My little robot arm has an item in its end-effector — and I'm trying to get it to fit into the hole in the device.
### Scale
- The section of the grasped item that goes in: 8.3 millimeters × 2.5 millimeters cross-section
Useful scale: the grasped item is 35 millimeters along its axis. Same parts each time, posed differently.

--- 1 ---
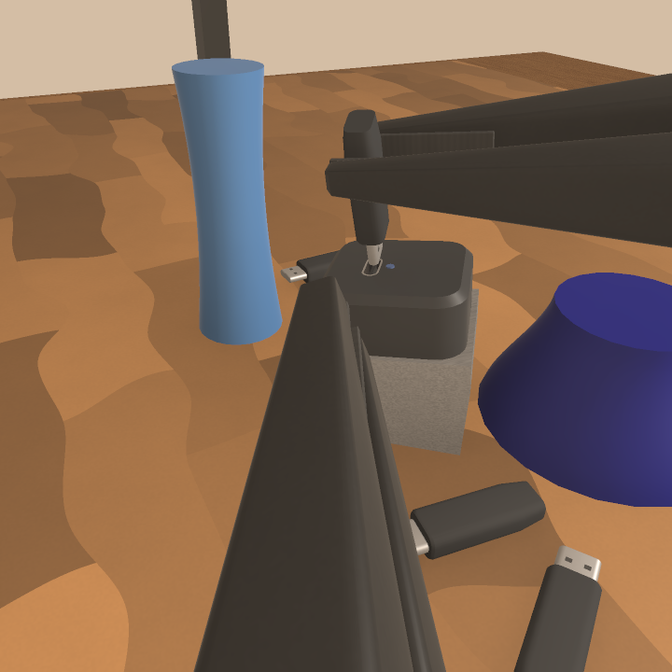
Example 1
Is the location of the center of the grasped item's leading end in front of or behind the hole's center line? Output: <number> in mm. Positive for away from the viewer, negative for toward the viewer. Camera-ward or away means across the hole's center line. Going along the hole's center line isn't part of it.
-1
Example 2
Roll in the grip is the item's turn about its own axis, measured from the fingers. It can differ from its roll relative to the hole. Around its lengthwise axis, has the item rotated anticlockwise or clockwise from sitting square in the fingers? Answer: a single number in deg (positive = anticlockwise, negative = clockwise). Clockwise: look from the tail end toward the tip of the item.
0
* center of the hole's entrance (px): (372, 266)
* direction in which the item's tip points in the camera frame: [0.14, 0.66, 0.74]

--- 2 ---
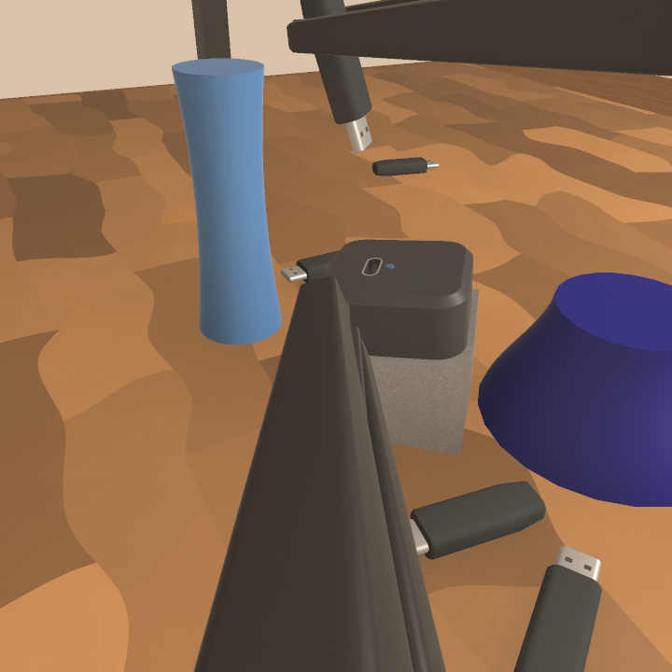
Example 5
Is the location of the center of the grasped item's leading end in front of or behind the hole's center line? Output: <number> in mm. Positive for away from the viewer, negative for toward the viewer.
3
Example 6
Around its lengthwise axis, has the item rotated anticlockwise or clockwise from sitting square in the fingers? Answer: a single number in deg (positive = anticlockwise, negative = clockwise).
-6
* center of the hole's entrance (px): (372, 266)
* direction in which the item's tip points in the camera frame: [0.30, 0.83, 0.46]

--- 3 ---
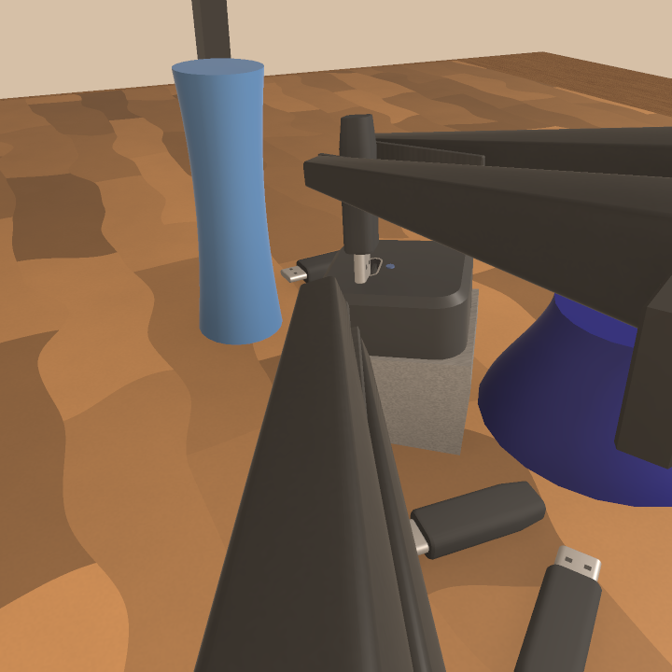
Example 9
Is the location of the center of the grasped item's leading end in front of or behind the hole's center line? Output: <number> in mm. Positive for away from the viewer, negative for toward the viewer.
-11
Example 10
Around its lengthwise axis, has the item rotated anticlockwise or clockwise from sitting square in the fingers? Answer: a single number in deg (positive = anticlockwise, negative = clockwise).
27
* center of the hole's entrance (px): (372, 266)
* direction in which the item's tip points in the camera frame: [0.05, 0.91, 0.40]

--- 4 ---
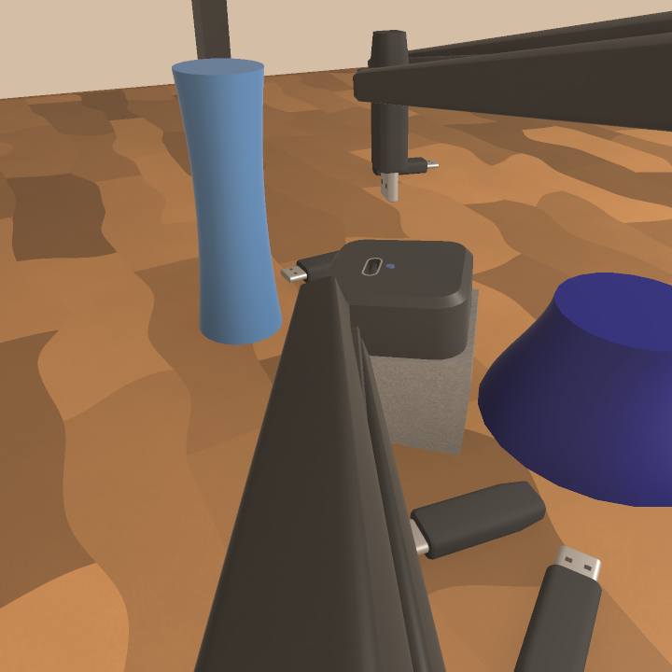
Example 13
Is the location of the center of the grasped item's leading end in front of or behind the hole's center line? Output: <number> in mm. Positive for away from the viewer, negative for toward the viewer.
4
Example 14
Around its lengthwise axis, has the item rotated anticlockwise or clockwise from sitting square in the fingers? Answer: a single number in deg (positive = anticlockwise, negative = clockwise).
25
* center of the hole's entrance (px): (372, 266)
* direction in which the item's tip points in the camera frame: [0.04, 0.86, 0.50]

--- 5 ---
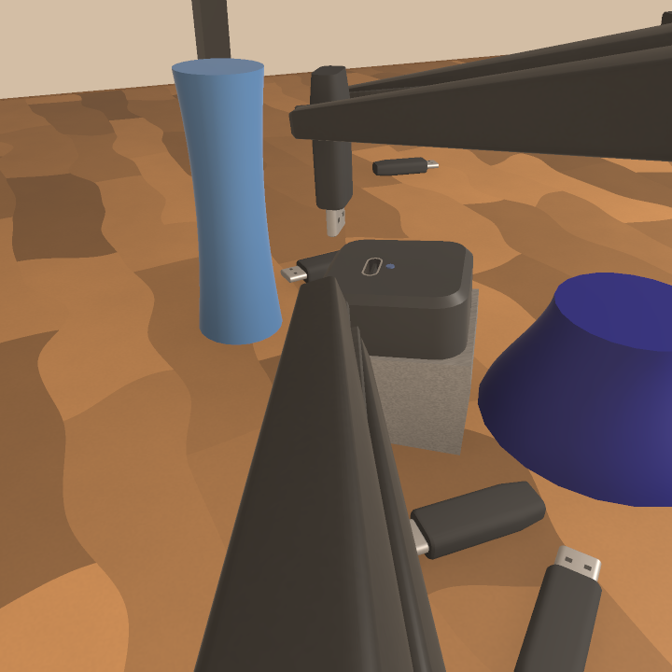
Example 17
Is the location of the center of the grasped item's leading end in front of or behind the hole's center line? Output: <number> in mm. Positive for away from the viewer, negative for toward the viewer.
-1
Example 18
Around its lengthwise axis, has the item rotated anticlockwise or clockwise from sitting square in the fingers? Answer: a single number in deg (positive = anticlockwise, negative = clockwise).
-3
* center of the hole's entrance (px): (372, 266)
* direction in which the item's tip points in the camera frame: [0.05, 0.82, 0.57]

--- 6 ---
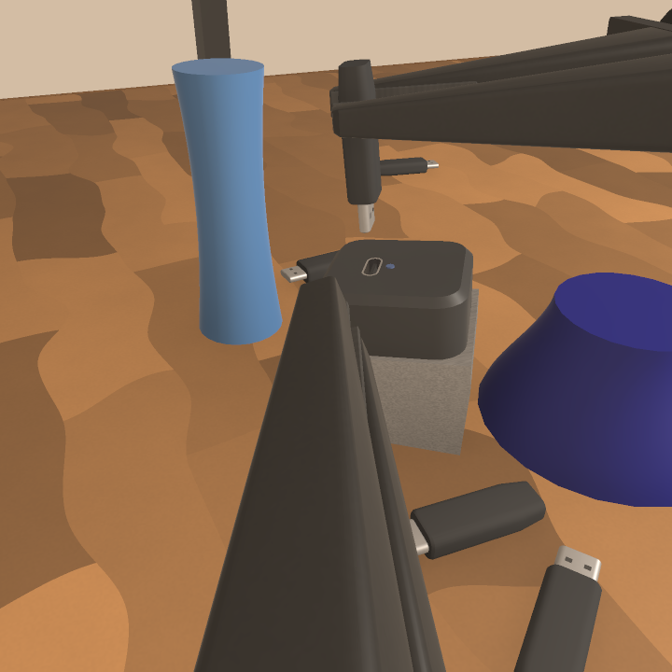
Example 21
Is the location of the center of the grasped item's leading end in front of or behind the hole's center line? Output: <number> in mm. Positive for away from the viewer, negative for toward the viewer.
-3
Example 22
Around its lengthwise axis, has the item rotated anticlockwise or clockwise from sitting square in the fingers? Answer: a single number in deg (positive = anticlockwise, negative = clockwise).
-14
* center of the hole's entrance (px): (372, 266)
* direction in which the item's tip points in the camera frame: [0.10, 0.85, 0.52]

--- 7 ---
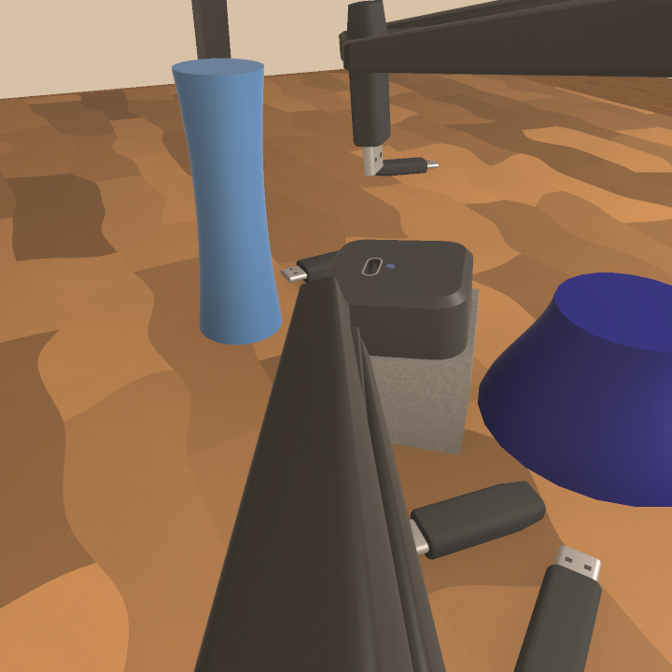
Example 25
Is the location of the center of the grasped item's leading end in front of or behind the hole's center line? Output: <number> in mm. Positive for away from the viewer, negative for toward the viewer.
6
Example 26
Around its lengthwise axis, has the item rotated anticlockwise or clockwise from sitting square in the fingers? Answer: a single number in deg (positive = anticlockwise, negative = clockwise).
-24
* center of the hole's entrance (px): (372, 266)
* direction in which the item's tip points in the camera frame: [0.08, 0.84, 0.53]

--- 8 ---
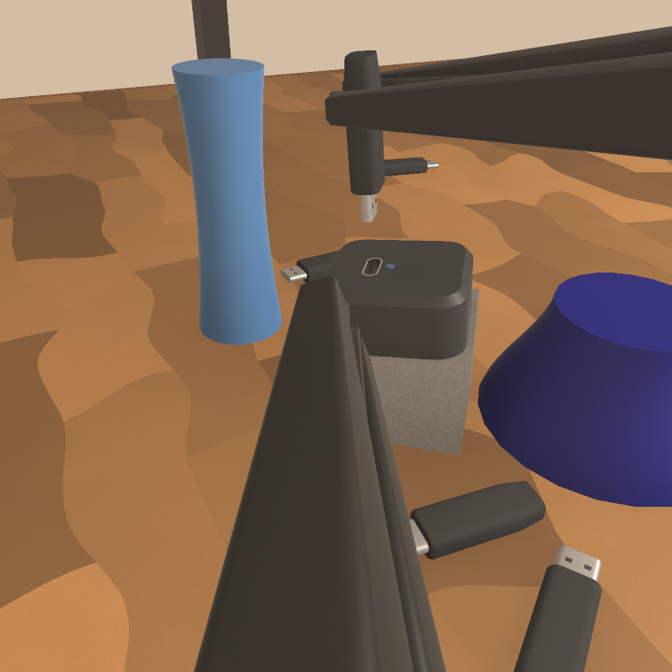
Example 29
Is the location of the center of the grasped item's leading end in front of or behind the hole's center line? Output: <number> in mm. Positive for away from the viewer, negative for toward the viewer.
0
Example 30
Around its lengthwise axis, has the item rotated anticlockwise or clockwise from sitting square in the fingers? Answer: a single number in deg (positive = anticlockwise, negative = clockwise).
0
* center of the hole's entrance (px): (372, 266)
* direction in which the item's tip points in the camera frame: [0.08, 0.84, 0.53]
